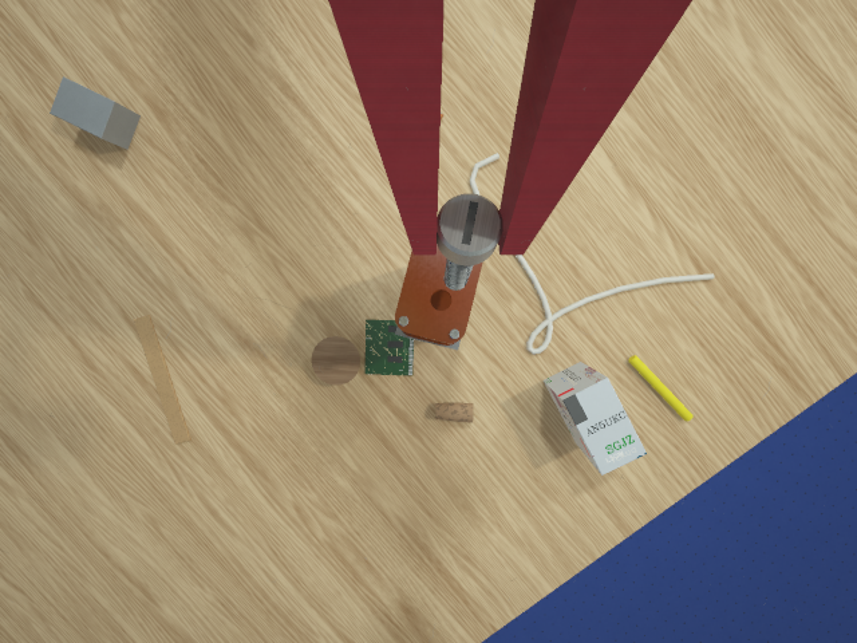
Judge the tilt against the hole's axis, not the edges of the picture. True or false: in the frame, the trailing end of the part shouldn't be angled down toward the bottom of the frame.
False
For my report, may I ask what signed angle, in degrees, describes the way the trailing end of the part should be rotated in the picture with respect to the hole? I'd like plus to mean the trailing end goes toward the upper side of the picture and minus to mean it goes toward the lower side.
-5.2°
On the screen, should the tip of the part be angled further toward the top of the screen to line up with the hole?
Yes
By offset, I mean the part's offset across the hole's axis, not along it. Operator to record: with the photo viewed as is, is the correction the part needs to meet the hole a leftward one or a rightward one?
Leftward
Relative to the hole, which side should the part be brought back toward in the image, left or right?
Left
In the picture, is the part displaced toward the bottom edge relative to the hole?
No
